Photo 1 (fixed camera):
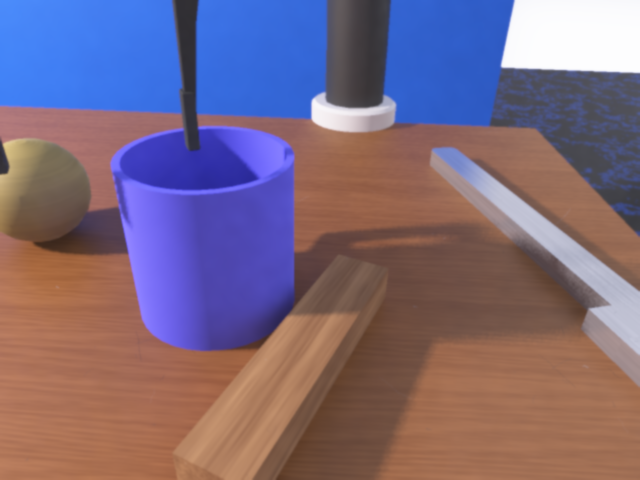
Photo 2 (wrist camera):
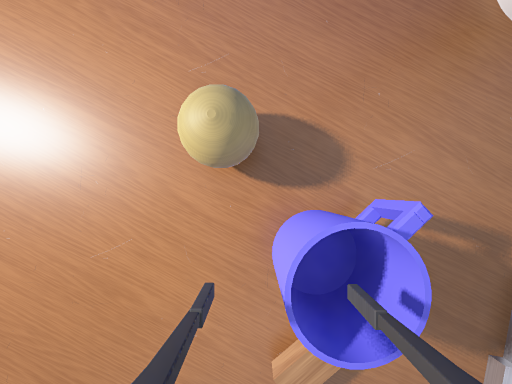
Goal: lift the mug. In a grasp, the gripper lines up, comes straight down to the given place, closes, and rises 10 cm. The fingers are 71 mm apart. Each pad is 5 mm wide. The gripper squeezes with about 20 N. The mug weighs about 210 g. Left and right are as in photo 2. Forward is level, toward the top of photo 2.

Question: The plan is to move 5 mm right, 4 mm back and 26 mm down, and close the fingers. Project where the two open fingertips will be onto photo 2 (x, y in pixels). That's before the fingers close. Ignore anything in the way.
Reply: (229, 278) and (337, 279)

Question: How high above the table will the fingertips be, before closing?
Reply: 59 mm

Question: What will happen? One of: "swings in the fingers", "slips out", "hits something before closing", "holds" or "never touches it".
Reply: holds
